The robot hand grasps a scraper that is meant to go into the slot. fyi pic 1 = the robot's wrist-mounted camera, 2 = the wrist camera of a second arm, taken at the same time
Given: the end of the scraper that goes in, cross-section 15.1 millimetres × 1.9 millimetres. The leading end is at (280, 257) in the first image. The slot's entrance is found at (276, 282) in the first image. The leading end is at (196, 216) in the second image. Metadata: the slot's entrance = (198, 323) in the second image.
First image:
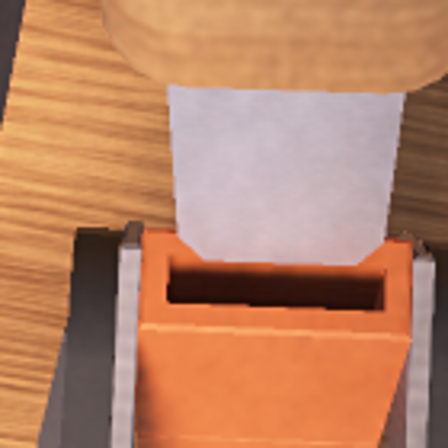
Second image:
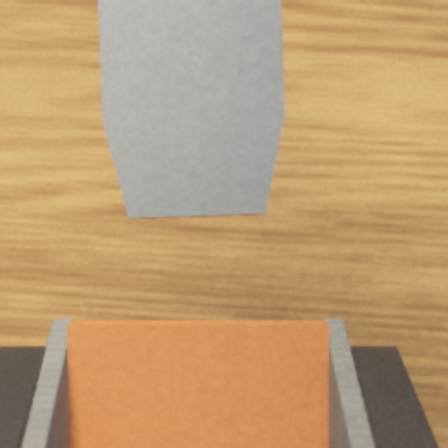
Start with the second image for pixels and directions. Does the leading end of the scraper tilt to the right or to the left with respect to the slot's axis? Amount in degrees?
Right, 2°

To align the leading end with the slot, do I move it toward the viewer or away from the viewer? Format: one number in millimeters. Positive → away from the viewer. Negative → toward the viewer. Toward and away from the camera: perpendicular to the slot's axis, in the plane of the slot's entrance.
0
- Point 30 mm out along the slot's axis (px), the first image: (295, 165)
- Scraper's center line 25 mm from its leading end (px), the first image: (283, 155)
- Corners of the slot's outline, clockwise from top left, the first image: (168, 253), (386, 262), (385, 312), (166, 303)
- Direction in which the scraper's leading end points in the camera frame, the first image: [-0.03, 0.44, 0.90]
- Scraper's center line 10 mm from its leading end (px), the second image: (192, 95)
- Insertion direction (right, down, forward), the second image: [0.00, 1.00, 0.03]
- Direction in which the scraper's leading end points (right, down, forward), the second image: [0.03, 1.00, 0.03]
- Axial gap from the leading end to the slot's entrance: 9 mm
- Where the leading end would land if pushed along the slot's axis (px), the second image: (196, 322)
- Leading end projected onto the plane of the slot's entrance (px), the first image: (275, 288)
